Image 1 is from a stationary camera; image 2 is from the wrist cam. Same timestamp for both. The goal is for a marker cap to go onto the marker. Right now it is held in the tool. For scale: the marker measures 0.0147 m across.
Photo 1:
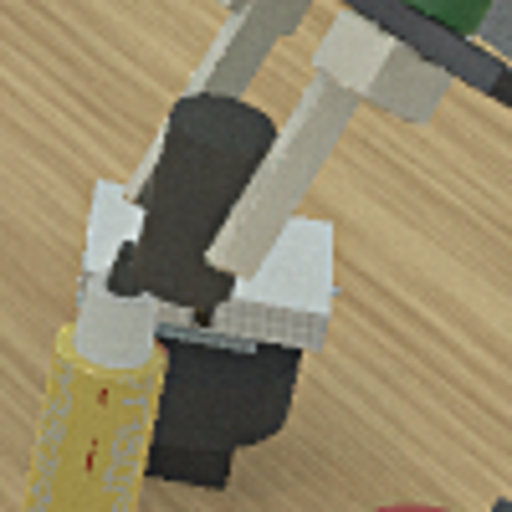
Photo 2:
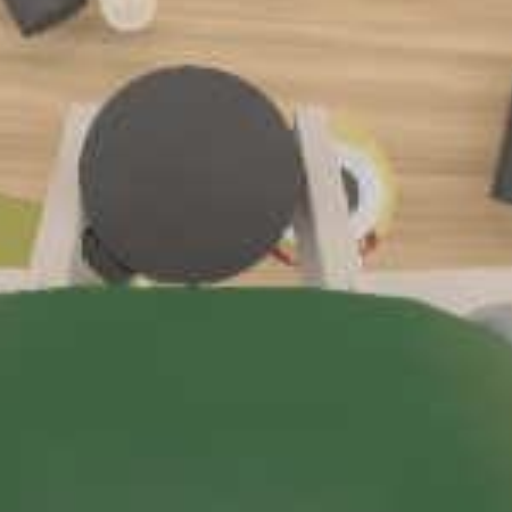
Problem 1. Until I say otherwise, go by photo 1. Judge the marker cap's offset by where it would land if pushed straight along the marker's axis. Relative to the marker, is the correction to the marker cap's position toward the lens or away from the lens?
Away from the lens
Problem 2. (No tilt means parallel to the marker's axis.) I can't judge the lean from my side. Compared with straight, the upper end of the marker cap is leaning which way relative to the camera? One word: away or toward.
toward
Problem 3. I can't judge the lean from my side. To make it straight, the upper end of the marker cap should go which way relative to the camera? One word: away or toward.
away
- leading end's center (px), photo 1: (182, 279)
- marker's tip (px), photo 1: (132, 247)
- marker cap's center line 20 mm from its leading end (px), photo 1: (207, 185)
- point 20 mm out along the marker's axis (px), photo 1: (151, 152)
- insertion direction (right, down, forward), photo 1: [-0.16, 0.87, 0.46]
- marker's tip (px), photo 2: (339, 193)
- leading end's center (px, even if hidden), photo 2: (207, 179)
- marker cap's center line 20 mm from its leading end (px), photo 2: (197, 177)
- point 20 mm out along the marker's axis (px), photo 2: (363, 192)
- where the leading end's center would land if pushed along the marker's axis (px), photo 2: (206, 179)
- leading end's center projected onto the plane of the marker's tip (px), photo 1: (179, 290)
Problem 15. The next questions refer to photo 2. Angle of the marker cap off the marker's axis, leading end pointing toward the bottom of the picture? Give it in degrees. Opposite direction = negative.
0
